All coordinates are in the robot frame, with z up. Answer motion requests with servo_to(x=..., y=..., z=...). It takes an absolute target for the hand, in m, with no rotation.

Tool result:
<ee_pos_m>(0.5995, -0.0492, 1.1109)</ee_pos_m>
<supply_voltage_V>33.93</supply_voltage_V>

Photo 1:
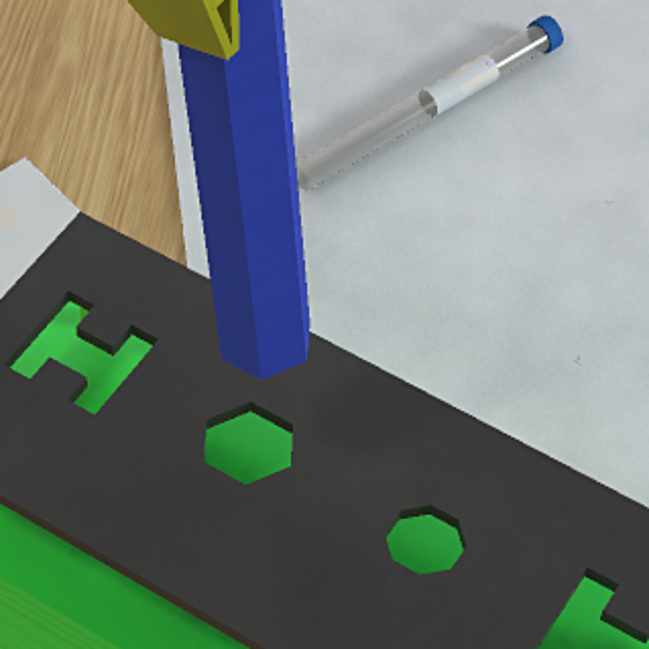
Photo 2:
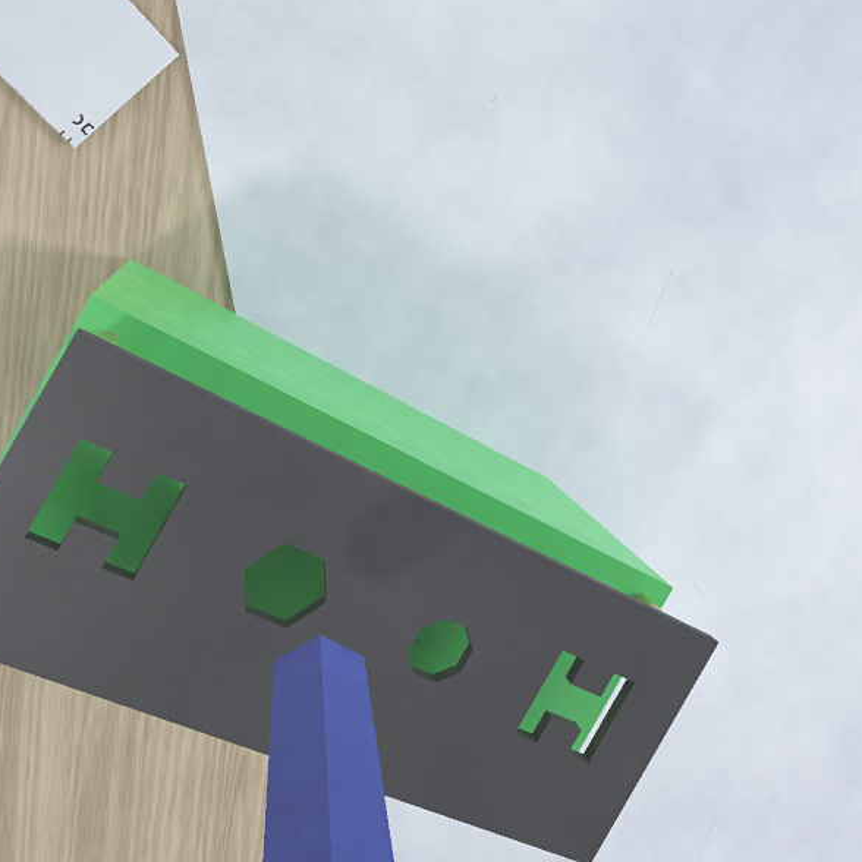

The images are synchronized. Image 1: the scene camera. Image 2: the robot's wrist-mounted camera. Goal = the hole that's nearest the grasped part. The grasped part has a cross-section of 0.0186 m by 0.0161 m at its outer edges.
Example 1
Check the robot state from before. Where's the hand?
(0.5995, -0.0492, 1.1109)

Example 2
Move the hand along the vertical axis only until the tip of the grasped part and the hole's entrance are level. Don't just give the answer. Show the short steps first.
Now at (0.5995, -0.0492, 1.1109)
Move by (0.0000, 0.0000, -0.0369)
x: 0.5995 + 0.0000 = 0.5995
y: -0.0492 + 0.0000 = -0.0492
z: 1.1109 - 0.0369 = 1.0740
Answer: servo_to(x=0.5995, y=-0.0492, z=1.0740)
